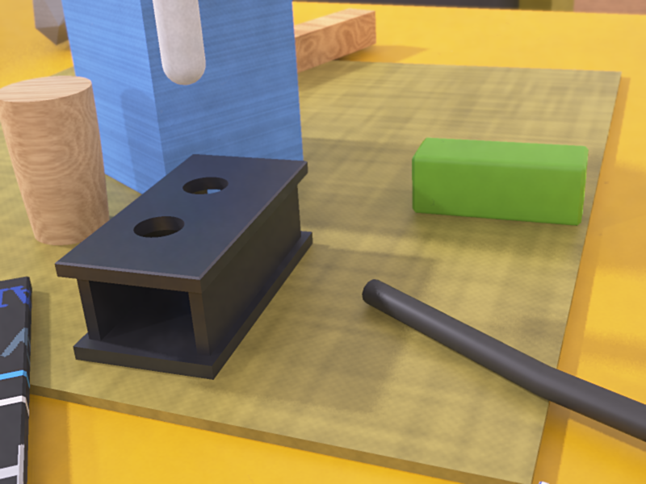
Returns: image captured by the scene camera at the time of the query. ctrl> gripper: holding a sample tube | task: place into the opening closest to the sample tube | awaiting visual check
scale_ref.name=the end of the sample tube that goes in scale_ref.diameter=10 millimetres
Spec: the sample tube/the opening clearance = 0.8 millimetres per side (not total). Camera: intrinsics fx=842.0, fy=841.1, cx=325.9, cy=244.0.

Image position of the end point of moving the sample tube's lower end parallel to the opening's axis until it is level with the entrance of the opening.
(200, 190)

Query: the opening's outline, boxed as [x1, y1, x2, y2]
[182, 176, 228, 194]

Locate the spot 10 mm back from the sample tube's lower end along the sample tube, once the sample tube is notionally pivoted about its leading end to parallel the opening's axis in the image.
(181, 41)

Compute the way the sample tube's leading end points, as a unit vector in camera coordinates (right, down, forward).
[0.06, 0.90, 0.44]

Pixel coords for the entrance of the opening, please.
(205, 185)

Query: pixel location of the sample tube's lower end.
(186, 83)

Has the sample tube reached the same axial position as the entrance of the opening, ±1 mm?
no

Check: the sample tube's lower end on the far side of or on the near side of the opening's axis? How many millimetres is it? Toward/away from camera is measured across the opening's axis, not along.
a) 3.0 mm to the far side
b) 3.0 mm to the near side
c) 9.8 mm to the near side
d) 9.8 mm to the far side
b

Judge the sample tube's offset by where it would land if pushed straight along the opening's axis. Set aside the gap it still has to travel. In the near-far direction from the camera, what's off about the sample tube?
It's too near the camera.

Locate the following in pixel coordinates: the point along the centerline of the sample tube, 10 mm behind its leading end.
(181, 41)
